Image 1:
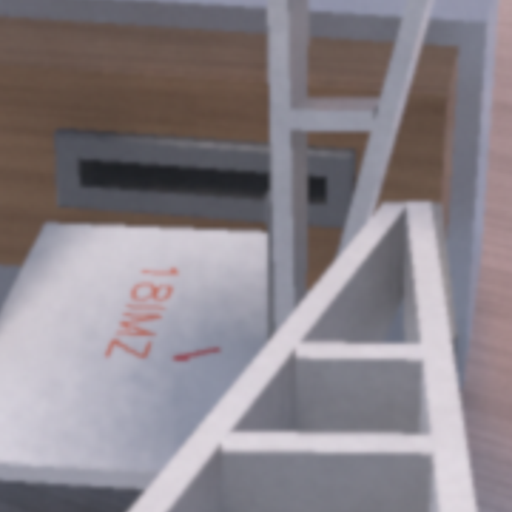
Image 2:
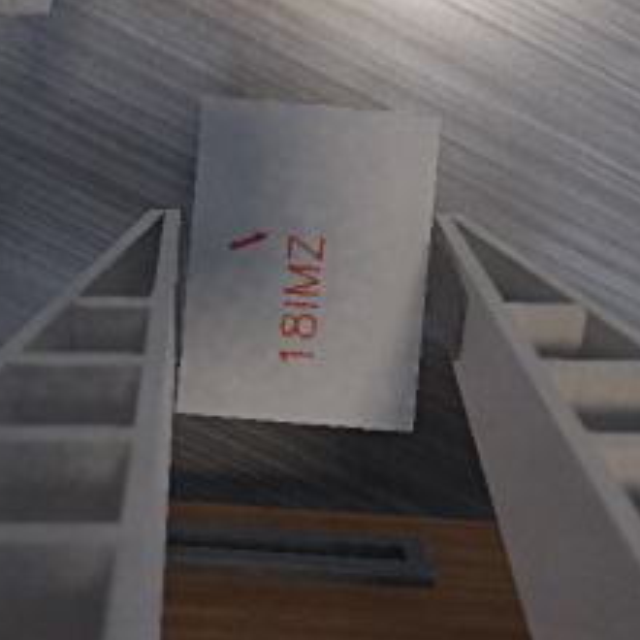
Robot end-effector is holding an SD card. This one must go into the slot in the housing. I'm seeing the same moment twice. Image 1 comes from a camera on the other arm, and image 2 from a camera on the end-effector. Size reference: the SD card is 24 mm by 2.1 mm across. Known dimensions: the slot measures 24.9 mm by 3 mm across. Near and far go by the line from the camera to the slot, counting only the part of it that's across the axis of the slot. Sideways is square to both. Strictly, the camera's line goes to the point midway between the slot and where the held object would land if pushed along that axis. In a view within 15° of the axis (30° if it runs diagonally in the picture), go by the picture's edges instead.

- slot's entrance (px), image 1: x=202, y=181
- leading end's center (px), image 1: x=174, y=236
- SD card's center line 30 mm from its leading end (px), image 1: x=84, y=459
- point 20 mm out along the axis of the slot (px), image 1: x=156, y=259
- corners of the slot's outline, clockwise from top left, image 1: x=78, y=158, x=327, y=176, x=326, y=205, x=79, y=186
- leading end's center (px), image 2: x=293, y=421
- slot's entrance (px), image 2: x=286, y=545
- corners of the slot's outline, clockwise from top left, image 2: x=168, y=530, x=404, y=546, x=407, y=561, x=165, y=544
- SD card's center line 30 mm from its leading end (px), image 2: x=319, y=126
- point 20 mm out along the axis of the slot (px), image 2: x=299, y=364
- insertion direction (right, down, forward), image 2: [-0.06, 0.97, 0.25]
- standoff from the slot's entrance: 13.8 mm
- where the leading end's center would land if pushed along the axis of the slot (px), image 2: x=284, y=543
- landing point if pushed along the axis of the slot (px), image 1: x=203, y=185
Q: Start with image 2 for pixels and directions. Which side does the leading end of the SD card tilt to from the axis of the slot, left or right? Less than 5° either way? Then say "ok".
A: ok
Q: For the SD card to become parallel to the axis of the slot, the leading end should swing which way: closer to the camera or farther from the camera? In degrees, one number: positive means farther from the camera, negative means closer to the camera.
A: 13.6
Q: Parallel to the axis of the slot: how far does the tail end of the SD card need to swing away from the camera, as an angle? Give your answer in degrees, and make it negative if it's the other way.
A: -13.6
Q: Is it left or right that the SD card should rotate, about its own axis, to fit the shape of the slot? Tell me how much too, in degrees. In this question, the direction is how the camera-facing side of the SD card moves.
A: left, 3.2°
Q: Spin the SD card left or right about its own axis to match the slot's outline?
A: left
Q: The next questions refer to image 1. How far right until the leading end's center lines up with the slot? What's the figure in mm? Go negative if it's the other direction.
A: -0.3
